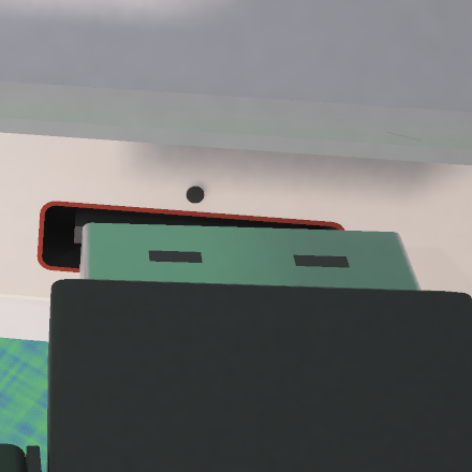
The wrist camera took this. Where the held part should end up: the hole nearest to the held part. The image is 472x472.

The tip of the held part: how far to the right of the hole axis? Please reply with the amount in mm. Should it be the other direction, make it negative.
5.1
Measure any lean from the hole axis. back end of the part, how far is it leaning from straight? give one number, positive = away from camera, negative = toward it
+11°
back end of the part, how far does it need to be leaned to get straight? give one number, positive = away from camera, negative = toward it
-11°
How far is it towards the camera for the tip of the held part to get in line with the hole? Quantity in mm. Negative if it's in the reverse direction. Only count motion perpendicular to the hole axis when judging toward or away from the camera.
-3.6
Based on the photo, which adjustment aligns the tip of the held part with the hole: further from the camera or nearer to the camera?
further
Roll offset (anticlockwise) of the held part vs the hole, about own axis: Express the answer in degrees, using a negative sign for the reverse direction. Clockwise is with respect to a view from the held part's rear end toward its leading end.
1
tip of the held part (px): (236, 252)
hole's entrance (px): (187, 246)
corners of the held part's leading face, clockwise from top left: (82, 221), (401, 230), (386, 284), (79, 273)
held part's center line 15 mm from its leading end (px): (256, 355)
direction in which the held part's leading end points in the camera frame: [0.07, -0.60, 0.79]
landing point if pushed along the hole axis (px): (227, 212)
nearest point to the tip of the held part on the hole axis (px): (193, 288)
